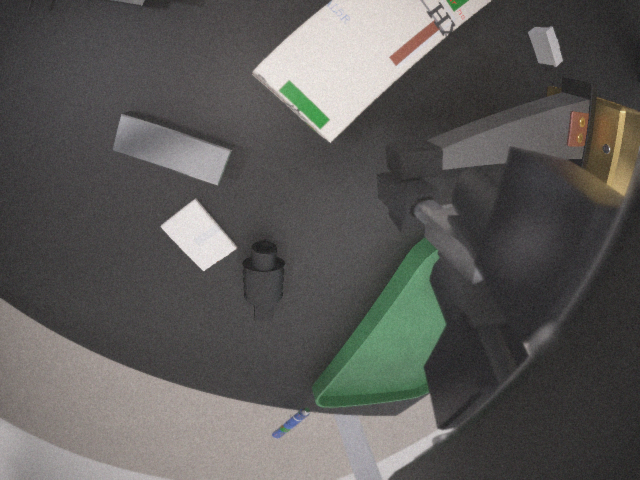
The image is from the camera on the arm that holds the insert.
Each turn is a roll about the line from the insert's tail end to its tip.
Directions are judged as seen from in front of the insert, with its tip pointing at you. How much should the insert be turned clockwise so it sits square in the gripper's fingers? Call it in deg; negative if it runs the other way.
-8.6
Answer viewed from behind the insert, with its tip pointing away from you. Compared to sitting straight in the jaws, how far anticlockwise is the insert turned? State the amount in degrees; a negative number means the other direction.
8.6
